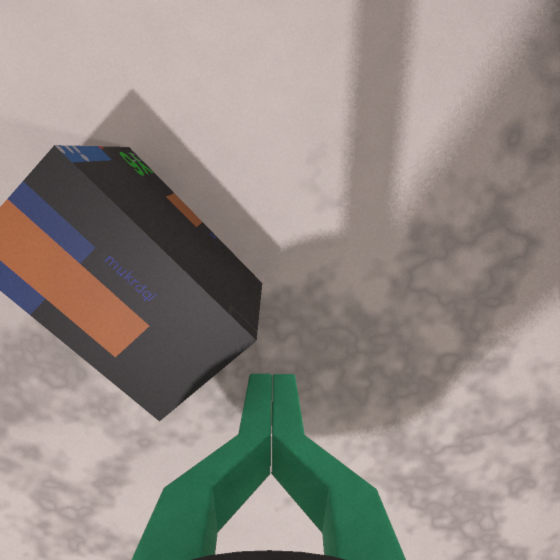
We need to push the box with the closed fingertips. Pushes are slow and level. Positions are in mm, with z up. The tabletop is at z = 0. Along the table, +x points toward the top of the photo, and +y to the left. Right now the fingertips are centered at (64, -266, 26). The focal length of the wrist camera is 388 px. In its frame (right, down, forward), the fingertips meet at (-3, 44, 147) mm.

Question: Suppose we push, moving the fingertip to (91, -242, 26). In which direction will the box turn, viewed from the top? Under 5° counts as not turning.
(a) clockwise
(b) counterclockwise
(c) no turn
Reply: c

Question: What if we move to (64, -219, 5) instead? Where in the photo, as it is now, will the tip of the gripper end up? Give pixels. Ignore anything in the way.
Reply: (163, 367)

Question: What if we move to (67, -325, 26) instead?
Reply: (426, 385)

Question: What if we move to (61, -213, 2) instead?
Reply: (151, 369)
